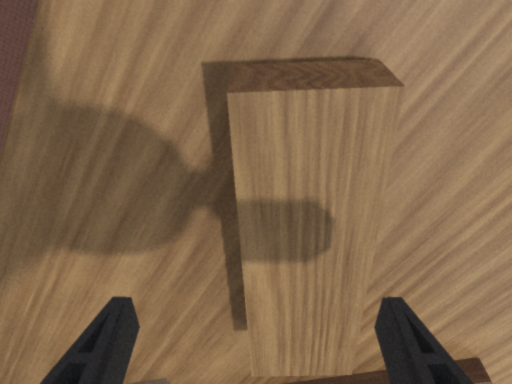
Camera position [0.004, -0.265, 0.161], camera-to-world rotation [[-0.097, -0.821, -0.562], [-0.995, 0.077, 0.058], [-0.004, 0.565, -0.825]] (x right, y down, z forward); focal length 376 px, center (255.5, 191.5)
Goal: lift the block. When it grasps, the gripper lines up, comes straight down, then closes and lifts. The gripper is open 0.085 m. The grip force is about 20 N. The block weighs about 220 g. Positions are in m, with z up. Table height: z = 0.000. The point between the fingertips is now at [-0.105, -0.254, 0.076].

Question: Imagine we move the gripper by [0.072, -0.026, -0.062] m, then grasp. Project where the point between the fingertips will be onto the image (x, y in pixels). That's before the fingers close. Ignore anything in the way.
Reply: [306, 48]

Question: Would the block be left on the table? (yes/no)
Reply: yes

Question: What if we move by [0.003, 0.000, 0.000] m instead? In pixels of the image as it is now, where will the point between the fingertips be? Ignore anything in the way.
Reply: [256, 307]

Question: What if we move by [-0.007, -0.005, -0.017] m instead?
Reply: [270, 287]

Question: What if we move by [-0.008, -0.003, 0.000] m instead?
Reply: [266, 325]

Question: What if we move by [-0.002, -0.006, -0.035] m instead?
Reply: [272, 247]

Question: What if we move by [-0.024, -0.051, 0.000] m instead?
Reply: [395, 344]

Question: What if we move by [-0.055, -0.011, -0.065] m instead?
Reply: [284, 279]

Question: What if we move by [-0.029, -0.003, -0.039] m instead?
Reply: [269, 284]
